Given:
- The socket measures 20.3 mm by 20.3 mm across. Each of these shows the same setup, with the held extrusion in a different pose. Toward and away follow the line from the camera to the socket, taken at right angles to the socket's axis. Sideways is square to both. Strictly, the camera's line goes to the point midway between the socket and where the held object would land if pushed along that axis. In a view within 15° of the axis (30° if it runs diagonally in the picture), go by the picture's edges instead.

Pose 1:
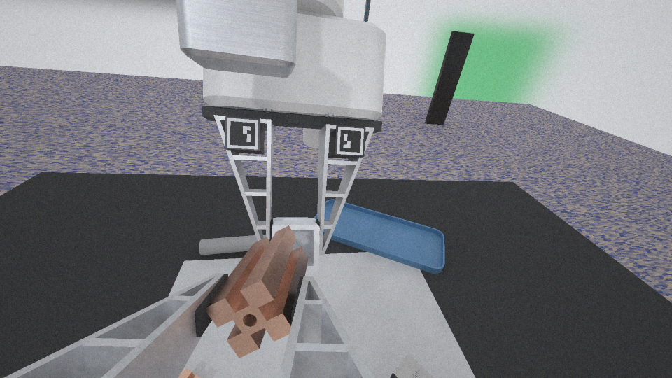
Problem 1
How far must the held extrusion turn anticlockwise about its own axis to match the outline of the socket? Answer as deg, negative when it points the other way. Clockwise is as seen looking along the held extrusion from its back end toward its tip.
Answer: -30

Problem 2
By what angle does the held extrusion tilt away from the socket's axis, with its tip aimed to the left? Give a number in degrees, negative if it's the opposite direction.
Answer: -11
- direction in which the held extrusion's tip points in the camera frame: [-0.02, -0.19, 0.98]

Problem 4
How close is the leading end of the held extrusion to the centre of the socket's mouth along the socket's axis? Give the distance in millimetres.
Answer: Hard to tell when looking along the axis: roughly 10 to 26 mm. A side view would settle it.

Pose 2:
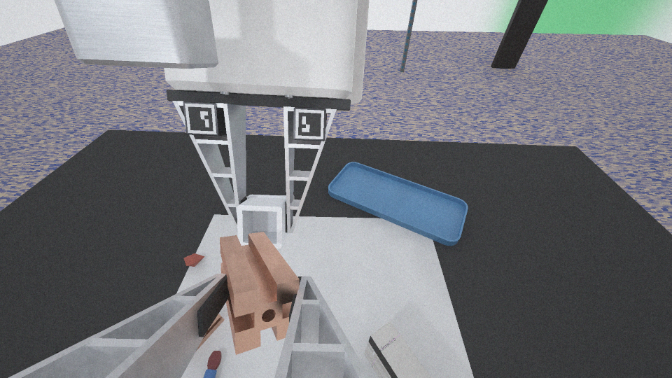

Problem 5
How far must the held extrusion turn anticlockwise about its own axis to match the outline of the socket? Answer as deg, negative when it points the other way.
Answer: 0

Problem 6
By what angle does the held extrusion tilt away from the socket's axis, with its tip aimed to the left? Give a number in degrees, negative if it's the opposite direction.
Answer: 28
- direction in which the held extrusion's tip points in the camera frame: [-0.48, -0.17, 0.86]
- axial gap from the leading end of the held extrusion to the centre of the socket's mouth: 29.3 mm

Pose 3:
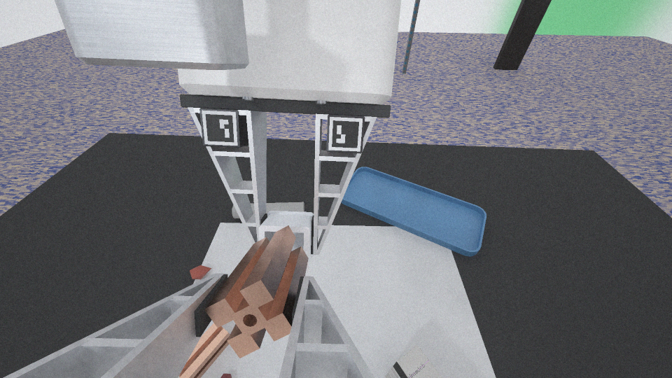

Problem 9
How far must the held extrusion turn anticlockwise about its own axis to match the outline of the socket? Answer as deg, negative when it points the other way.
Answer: -31

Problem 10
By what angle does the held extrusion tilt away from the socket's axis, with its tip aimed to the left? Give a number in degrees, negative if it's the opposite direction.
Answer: 0
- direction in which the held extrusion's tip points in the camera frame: [-0.02, -0.19, 0.98]
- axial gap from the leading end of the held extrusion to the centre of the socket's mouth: 5.6 mm

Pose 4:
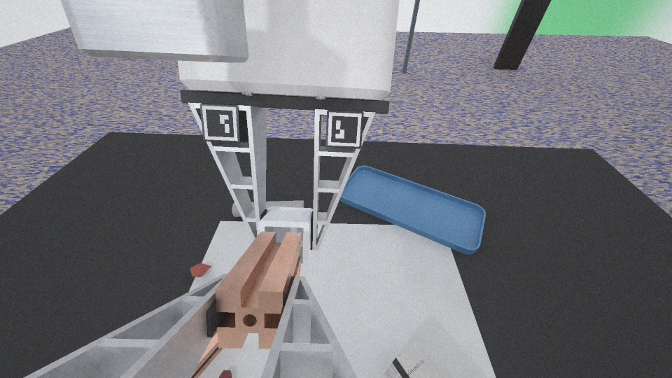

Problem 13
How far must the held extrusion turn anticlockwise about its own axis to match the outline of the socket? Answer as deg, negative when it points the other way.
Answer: 0

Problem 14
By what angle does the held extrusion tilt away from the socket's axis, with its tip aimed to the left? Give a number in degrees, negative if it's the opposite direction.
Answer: 0
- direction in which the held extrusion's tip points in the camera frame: [-0.02, -0.19, 0.98]
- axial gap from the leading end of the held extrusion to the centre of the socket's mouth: 7.1 mm
